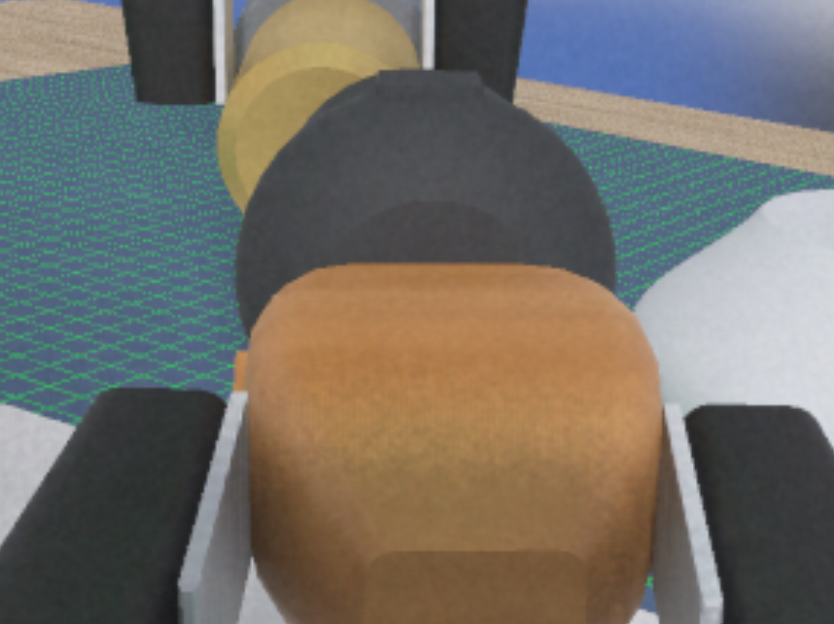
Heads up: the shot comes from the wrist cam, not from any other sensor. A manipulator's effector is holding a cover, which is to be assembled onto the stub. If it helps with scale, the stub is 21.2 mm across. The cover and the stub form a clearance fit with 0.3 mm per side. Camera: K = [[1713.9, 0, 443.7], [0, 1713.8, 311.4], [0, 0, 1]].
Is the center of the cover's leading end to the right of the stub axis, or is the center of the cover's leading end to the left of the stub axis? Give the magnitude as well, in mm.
right, 9.1 mm

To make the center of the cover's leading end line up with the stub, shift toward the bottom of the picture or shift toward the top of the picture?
up

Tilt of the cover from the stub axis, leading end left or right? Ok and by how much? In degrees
left, 1°

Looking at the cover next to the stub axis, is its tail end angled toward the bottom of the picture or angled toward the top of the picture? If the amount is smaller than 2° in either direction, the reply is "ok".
ok
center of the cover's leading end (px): (416, 203)
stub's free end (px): (321, 152)
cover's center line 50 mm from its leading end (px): (445, 409)
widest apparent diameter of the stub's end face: 173 px
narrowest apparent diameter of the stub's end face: 166 px
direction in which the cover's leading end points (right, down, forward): [-0.05, -0.33, 0.94]

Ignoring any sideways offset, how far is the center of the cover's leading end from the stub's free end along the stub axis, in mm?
Unclear from nearly end-on: about 1 to 20 mm. A look from the side would settle it.
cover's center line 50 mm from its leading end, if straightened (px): (429, 407)
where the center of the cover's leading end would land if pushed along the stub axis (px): (413, 171)
